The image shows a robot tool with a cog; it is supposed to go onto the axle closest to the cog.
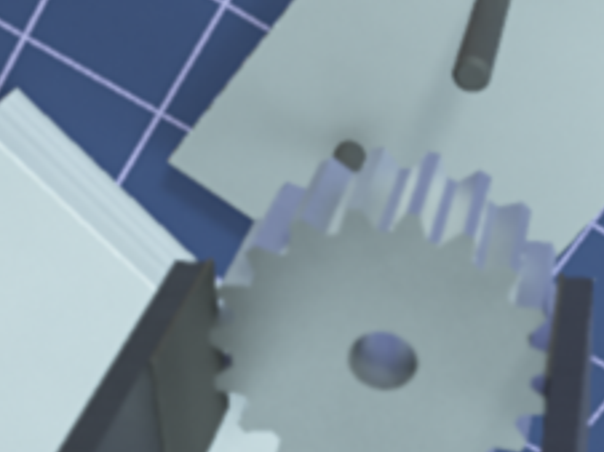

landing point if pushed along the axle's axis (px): (472, 63)
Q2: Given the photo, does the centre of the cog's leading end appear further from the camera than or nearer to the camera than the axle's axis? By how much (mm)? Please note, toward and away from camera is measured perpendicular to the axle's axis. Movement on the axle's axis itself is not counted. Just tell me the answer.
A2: 3 mm nearer
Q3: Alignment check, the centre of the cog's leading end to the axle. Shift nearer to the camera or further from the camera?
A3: further
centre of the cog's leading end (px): (405, 291)
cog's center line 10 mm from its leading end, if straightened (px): (394, 329)
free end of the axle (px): (470, 76)
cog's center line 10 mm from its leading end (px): (393, 328)
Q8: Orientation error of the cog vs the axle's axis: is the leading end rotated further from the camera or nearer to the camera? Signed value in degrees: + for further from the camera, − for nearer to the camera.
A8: 0
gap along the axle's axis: 86 mm
